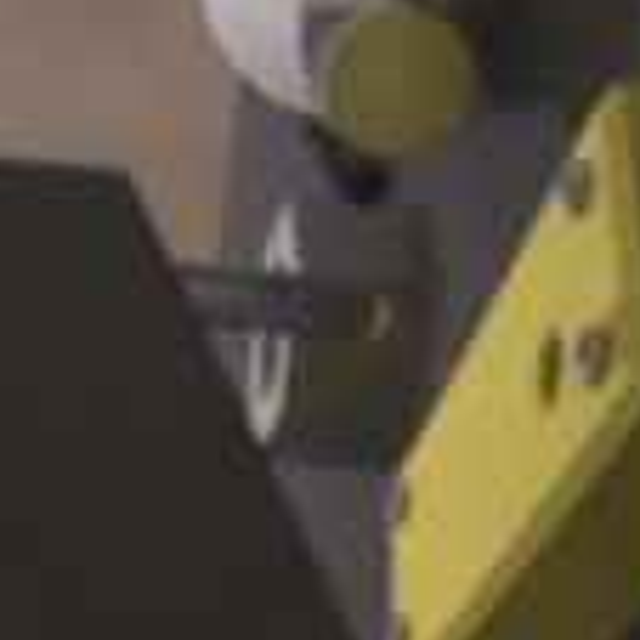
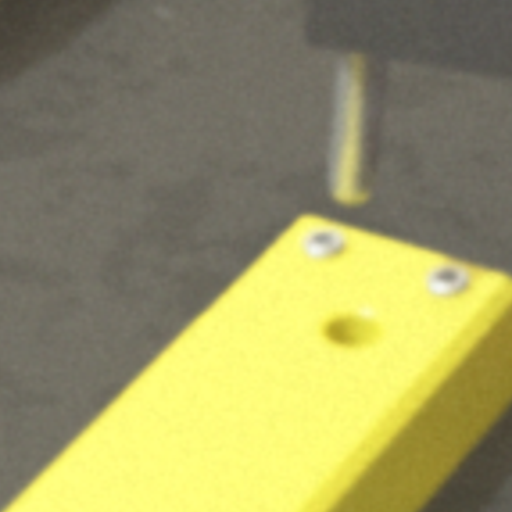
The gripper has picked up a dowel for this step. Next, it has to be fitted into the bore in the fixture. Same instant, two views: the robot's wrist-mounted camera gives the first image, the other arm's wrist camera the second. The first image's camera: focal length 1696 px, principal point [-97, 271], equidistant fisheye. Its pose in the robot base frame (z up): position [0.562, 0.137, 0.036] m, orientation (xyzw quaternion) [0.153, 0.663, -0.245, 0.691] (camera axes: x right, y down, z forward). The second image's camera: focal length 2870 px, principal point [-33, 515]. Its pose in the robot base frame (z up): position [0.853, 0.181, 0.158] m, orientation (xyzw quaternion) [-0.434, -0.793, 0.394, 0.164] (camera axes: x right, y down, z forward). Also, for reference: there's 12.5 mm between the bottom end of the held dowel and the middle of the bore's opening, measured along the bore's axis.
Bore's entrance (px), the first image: [548, 370]
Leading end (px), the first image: [387, 314]
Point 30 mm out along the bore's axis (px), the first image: [131, 324]
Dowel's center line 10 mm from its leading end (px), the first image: [247, 299]
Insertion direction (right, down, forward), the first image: [0.99, 0.11, -0.08]
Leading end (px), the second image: [349, 198]
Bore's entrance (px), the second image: [352, 328]
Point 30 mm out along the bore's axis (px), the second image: [353, 47]
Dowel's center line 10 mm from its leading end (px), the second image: [359, 102]
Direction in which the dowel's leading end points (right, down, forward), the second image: [0.00, 0.79, 0.62]
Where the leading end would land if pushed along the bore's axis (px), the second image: [349, 310]
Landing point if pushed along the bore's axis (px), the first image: [557, 334]

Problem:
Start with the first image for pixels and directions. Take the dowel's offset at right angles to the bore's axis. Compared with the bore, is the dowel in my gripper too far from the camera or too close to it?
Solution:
It's too close to the camera.

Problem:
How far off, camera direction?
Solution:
1.1 mm too close to the camera.

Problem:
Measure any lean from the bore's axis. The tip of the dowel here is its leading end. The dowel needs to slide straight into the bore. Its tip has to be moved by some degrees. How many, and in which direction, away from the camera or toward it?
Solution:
5 degrees, toward the camera.

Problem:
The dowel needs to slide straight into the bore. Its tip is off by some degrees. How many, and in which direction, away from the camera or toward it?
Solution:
5 degrees, away from the camera.

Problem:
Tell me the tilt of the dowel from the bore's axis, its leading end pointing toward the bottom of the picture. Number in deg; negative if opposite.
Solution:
0
